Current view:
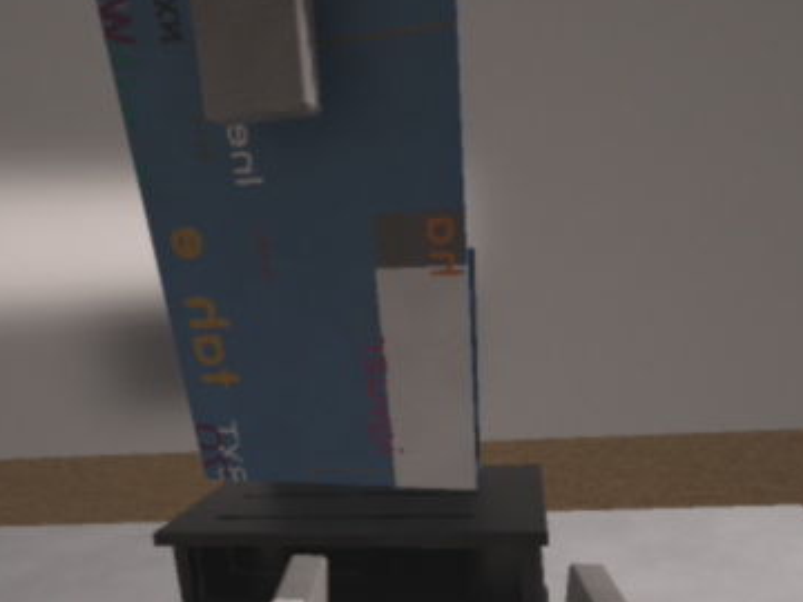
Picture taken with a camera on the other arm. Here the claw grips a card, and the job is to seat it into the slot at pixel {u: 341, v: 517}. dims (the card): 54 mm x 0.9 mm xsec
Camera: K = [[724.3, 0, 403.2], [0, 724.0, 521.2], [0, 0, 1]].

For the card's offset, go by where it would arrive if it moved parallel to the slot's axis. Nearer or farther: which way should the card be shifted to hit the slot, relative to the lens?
Farther
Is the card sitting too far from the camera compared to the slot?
No
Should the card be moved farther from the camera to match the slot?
Yes
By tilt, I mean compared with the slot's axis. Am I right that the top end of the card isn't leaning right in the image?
Yes
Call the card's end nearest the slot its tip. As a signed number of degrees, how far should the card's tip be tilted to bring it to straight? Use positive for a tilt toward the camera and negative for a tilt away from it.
+9°
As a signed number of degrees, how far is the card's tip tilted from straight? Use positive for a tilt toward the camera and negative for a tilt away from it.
-9°
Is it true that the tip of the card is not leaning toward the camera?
Yes
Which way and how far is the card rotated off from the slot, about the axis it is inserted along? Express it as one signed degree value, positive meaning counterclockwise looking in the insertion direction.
-7°
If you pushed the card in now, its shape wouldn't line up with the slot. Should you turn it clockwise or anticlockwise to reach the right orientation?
Turn it anticlockwise.
